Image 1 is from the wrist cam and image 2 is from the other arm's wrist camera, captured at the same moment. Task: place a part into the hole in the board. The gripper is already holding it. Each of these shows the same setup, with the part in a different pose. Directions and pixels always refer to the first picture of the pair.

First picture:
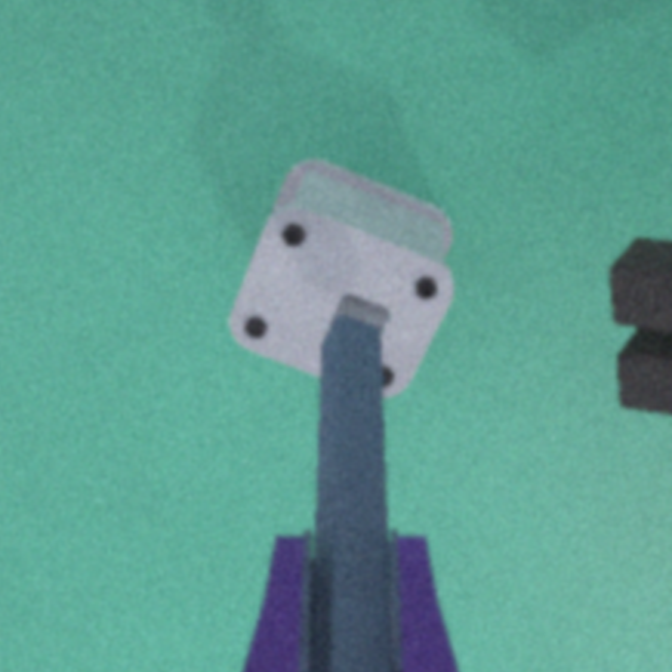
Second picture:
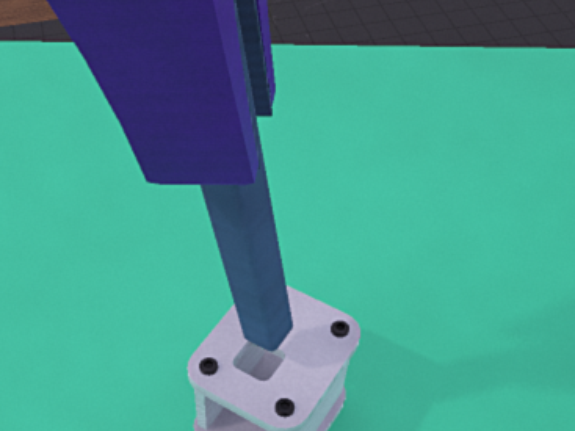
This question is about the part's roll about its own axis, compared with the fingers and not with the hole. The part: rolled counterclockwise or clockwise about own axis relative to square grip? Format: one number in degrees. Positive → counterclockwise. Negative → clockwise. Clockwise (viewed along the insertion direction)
-24
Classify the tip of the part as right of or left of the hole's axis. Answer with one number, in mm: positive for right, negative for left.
-1.1
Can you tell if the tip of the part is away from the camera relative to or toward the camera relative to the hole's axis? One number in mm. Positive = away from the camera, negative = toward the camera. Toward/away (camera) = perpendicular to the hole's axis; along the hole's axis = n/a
-1.7
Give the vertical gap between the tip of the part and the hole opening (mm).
10.4

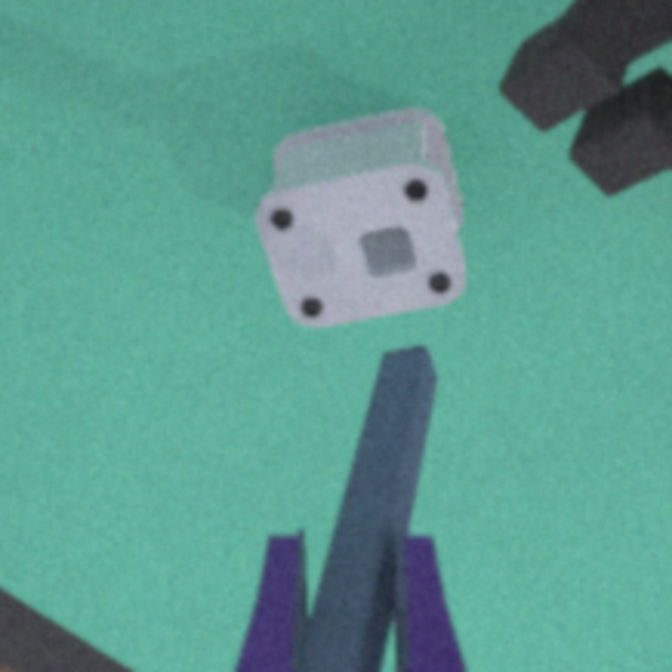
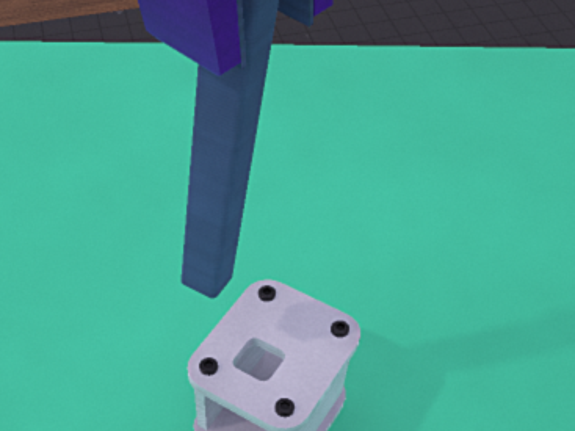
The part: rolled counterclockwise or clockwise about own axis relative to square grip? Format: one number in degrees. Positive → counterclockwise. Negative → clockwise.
18
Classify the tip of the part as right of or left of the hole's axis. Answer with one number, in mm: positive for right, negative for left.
5.5
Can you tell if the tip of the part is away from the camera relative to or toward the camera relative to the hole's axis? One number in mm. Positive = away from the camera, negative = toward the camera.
11.9
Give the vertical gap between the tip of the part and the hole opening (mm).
23.1

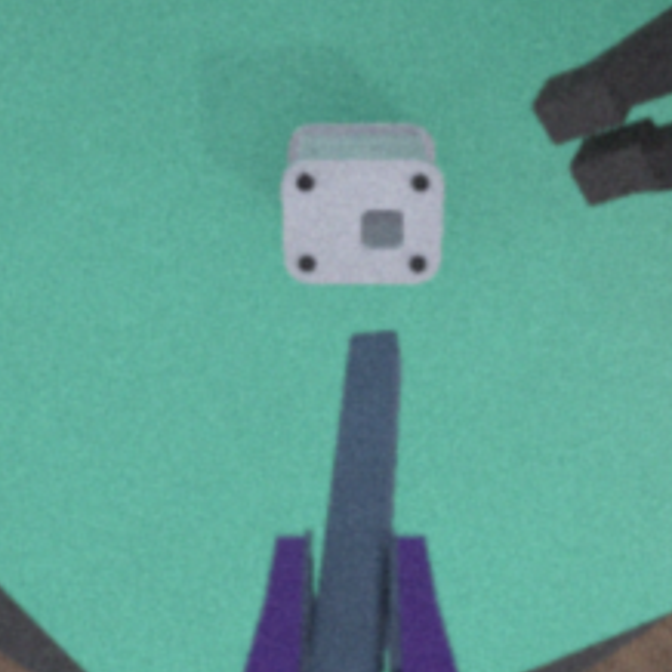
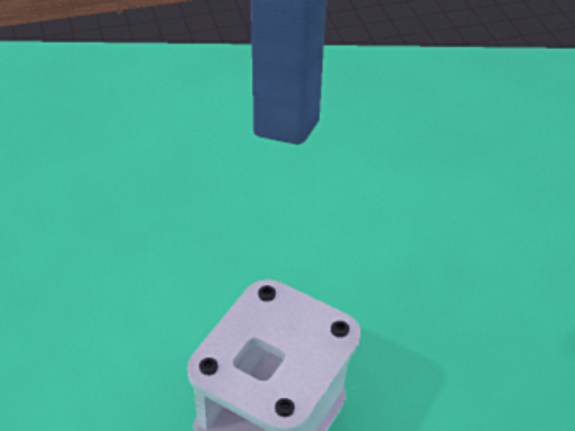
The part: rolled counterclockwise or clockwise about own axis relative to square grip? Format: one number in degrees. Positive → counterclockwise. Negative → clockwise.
9
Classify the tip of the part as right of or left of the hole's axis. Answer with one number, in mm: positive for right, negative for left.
-2.8
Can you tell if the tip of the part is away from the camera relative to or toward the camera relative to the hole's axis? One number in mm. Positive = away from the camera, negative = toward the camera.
-1.8
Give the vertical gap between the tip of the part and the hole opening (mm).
65.5

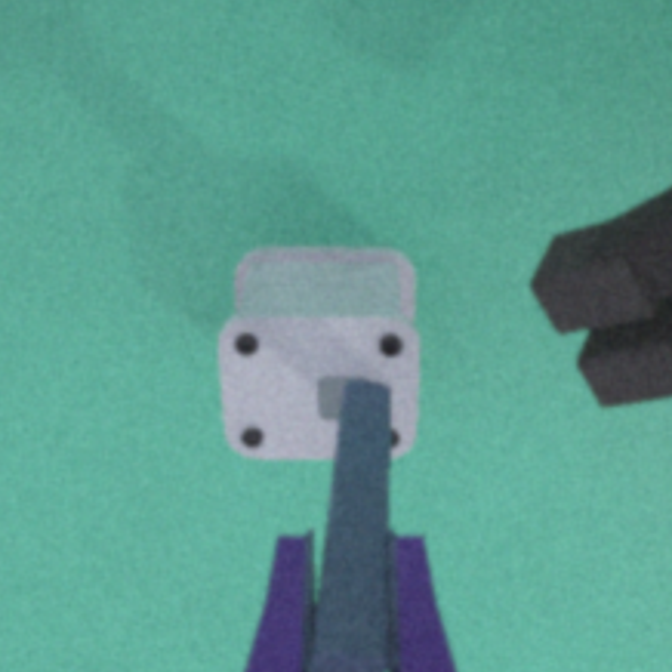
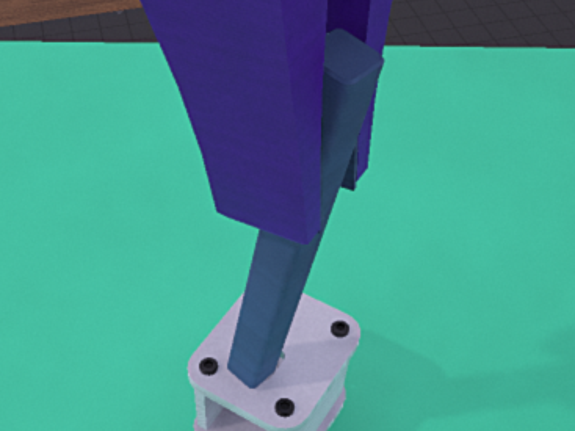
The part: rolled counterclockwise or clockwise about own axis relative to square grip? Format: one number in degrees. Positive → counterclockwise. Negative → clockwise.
-10
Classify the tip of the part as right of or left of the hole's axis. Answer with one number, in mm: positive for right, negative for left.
4.1
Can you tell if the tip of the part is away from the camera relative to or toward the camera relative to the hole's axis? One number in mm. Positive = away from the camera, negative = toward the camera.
-0.3
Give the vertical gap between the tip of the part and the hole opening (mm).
1.3
